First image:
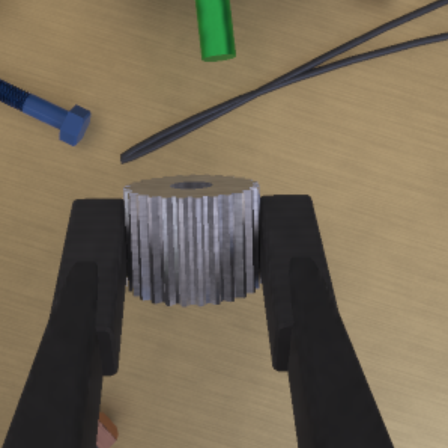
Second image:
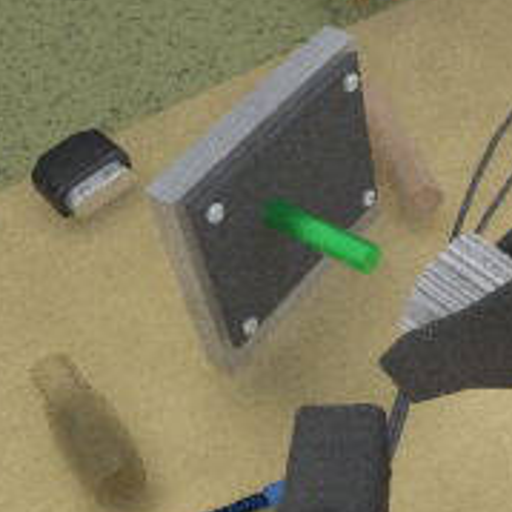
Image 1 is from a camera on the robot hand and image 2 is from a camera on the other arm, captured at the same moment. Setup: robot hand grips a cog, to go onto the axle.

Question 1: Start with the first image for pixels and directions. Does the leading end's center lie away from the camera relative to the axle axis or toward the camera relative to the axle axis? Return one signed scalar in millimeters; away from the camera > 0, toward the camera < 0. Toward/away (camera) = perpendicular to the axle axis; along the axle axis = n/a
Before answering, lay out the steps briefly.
The first image: leading end at [191, 185], axle at [219, 58]
The second image: leading end at [438, 282], axle at [371, 260]
Let g be the gap along the axis, d the offset away from the first image's camera, and s the offset to the right in the first image
s ≈ -8.5 mm
In the first image it looks 23.4 mm out along the axis: 0.98 g + 0.18 d + 0.01 s = 23.4
In the second image it looks -2.0 mm across the axis (down is positive): 0.51 d - 0.86 s = -2.0
Solving: g = 27.3 mm, d = -18.3 mm
So: -18.3

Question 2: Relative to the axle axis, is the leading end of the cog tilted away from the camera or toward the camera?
toward

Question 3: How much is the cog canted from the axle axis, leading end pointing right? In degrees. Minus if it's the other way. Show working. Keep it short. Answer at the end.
Leading end at [191, 185]
10 mm back along its center line: [192, 236]
If it were straight, that would be at [197, 237]
The difference has a component of 4.3 px left
At about 5.19 px/mm, that's 4.3 / 5.19 = 0.8 mm
Its tail end leans asin(0.8 / 10) = 5° that way, so its leading end points right
So: +5
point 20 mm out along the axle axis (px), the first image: [229, 148]
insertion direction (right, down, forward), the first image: [-0.11, -0.99, 0.05]
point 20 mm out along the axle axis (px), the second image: [440, 293]
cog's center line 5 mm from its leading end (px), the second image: [457, 295]
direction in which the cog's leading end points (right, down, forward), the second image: [-0.79, -0.56, 0.24]
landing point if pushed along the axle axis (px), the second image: [339, 234]
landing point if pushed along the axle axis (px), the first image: [176, 46]

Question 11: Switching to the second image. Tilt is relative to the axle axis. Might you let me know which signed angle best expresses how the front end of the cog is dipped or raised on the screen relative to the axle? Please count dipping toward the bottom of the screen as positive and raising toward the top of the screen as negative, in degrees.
-9°

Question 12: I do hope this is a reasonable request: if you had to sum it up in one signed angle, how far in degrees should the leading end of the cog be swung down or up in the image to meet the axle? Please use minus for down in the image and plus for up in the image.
-9°
